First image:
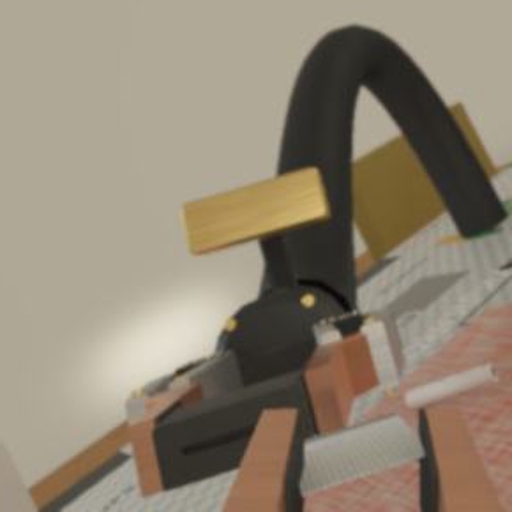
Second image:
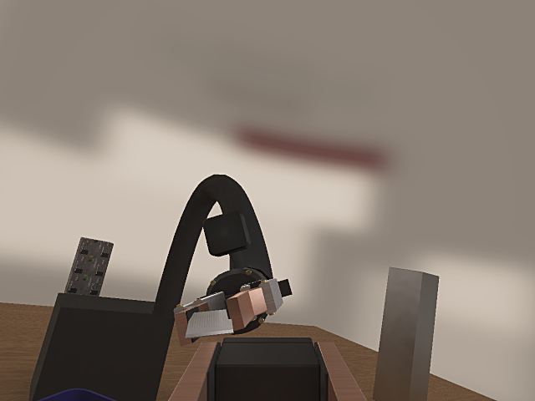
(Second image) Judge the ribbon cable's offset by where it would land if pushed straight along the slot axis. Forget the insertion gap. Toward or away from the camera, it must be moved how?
Toward the camera
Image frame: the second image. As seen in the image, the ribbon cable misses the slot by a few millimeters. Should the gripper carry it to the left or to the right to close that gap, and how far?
To the right, 28 mm
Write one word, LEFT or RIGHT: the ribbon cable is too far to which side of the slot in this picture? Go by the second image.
LEFT
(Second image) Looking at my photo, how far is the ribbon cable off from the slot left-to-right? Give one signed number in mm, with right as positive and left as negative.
-28 mm
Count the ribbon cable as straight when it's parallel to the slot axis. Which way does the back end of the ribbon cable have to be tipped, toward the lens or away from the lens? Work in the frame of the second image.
Toward the lens
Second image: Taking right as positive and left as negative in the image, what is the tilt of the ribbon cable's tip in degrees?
9.2°
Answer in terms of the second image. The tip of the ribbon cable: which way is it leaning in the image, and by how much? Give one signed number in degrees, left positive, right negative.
-9.2°
